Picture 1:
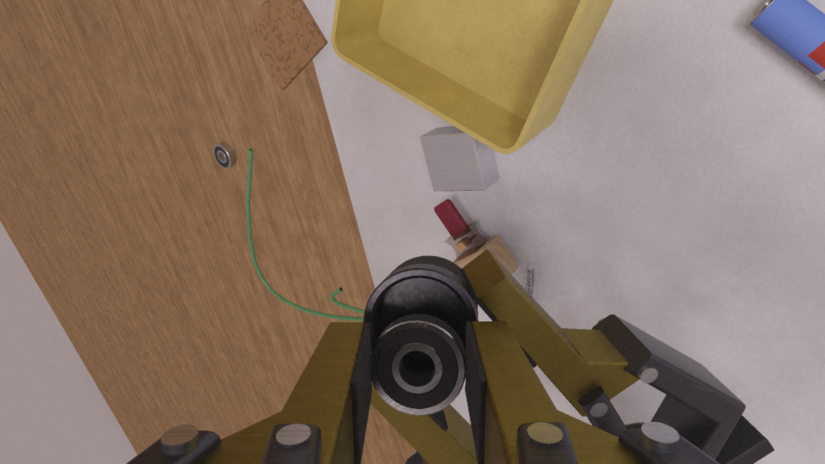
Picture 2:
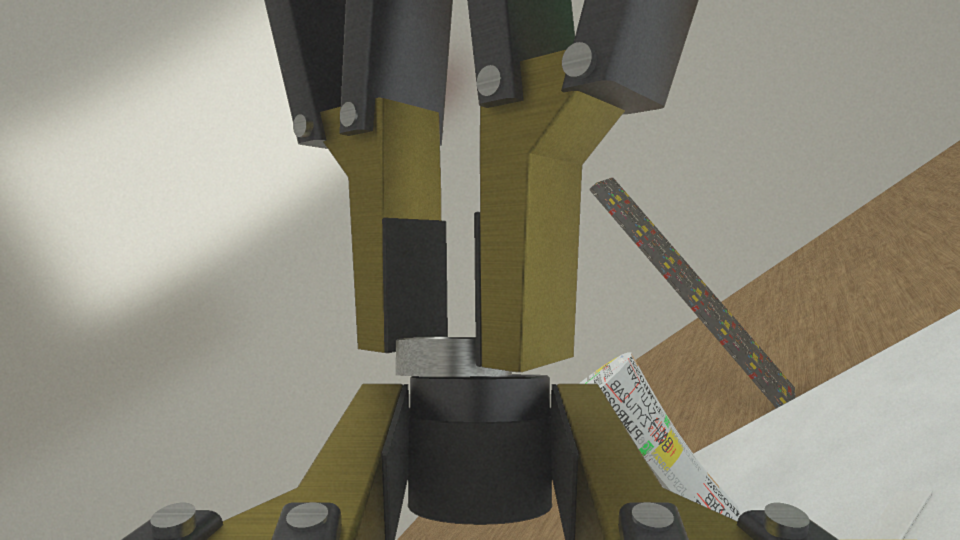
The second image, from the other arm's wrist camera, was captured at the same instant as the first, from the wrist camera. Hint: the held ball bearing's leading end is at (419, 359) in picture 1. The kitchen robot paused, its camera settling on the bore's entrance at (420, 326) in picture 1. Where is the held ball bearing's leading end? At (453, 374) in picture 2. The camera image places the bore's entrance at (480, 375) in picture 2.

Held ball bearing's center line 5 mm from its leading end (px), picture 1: (417, 366)
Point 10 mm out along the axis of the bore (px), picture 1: (415, 338)
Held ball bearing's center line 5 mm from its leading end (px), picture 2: (454, 347)
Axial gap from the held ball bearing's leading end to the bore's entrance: 0 mm
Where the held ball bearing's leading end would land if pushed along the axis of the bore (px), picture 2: (453, 375)
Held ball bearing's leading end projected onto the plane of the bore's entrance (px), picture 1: (420, 358)
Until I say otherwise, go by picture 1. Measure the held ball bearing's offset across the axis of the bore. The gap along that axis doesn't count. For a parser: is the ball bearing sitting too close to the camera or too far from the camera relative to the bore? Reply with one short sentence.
It is too far from the camera.
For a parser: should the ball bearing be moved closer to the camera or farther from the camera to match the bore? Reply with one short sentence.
It should be moved closer to the camera.
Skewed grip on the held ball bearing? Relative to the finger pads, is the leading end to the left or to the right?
Right
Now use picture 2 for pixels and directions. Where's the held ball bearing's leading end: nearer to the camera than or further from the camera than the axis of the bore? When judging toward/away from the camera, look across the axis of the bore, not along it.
Nearer
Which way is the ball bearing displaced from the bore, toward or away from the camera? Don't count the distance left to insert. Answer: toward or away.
toward
